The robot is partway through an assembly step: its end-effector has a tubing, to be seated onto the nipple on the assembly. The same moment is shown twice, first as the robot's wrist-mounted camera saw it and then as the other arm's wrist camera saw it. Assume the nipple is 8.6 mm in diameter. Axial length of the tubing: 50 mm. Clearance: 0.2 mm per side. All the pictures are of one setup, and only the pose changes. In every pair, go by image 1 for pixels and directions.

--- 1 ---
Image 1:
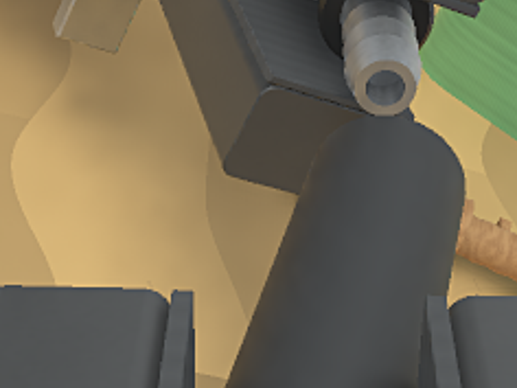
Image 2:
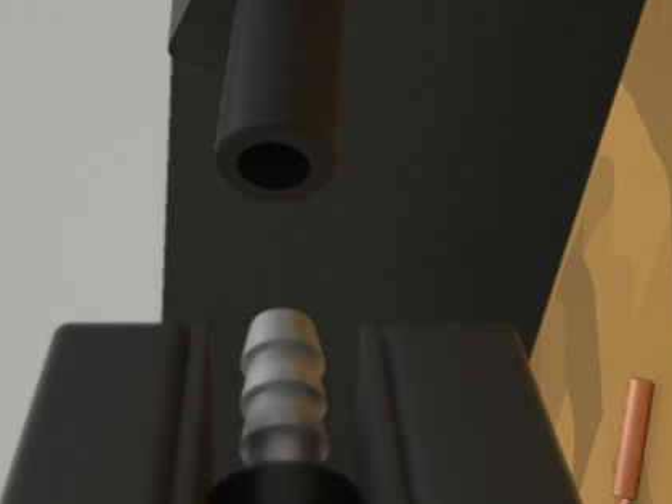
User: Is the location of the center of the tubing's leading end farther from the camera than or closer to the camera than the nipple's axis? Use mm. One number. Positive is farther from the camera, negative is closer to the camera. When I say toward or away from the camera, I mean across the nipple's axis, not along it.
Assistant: -1.6
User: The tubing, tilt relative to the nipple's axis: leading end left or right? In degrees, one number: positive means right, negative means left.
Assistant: +11
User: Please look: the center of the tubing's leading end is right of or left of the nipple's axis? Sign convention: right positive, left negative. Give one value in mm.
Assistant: -0.9
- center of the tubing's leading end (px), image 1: [387, 184]
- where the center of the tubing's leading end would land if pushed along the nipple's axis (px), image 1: [375, 76]

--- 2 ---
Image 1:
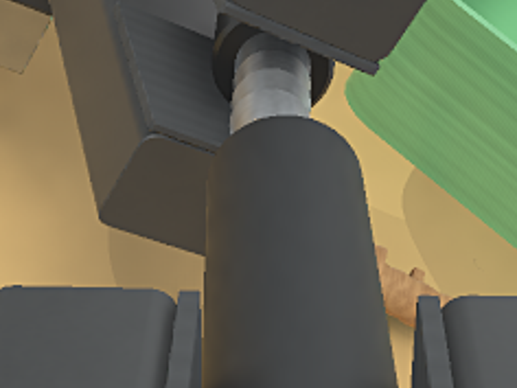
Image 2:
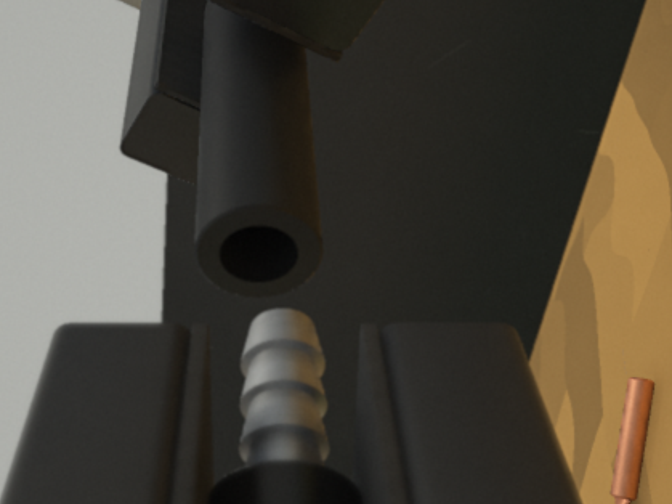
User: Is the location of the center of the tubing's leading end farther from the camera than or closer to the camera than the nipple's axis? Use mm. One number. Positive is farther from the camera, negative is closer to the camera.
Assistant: -2.0
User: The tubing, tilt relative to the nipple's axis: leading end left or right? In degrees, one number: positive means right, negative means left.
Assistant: -2
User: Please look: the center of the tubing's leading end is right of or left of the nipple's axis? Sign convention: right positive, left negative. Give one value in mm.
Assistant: +1.6
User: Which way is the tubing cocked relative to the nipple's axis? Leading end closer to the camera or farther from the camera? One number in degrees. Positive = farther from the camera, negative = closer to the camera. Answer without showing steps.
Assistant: 0
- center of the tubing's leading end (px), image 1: [284, 183]
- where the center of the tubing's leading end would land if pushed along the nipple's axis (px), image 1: [285, 129]

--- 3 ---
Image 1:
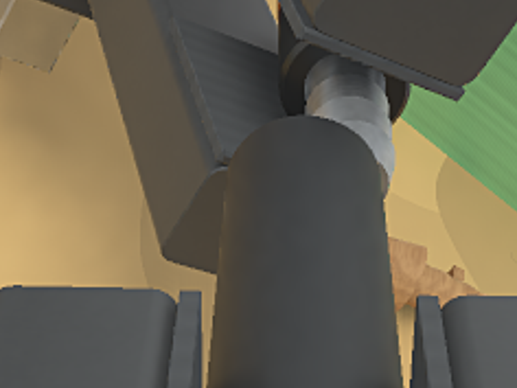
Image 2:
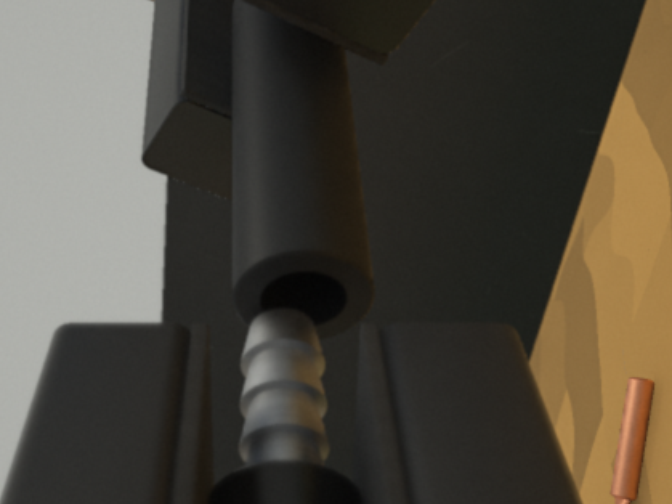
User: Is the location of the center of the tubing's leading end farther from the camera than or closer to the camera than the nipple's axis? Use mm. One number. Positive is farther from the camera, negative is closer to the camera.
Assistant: -0.6
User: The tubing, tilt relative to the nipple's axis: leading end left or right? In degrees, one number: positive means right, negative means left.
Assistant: +1
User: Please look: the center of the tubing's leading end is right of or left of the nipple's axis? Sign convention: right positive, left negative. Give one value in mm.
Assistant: -4.7
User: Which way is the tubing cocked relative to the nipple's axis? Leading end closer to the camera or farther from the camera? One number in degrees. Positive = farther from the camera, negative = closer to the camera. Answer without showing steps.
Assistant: +2
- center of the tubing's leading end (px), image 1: [303, 183]
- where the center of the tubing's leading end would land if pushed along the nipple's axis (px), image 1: [303, 181]

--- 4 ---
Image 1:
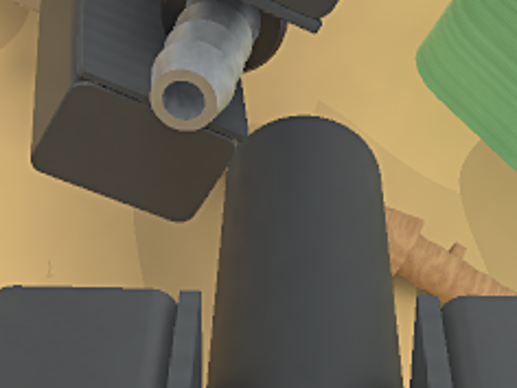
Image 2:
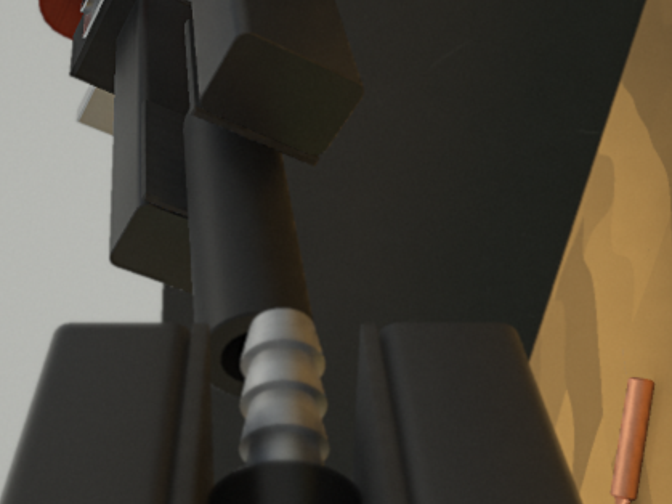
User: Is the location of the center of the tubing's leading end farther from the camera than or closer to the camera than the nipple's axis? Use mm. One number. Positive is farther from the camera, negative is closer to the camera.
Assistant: 0.0
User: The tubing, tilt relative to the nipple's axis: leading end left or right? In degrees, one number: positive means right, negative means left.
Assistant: -7
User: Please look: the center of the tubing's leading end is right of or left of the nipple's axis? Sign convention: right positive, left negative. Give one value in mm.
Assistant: +13.6
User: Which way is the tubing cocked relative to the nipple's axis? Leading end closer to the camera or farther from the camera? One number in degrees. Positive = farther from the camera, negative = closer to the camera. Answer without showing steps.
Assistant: +4
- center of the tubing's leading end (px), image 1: [303, 183]
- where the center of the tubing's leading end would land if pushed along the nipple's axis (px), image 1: [313, 149]

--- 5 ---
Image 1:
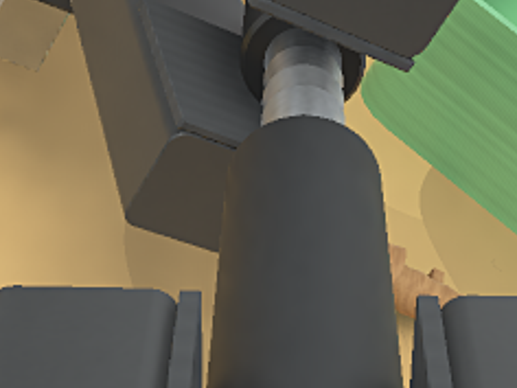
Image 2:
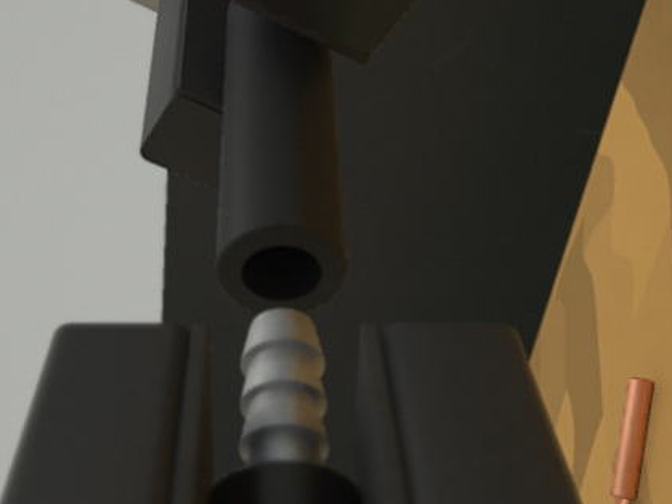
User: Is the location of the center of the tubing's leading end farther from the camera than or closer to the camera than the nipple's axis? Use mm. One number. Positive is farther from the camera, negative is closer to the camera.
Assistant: 0.0
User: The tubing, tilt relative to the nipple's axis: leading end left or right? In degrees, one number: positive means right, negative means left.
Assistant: 0
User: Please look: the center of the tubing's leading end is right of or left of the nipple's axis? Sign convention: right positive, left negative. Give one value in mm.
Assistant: 0.0
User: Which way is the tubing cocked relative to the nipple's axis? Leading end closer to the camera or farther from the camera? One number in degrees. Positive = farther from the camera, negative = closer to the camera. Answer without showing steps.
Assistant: 0
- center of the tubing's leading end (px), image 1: [303, 183]
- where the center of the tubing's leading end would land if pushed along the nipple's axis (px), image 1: [303, 145]
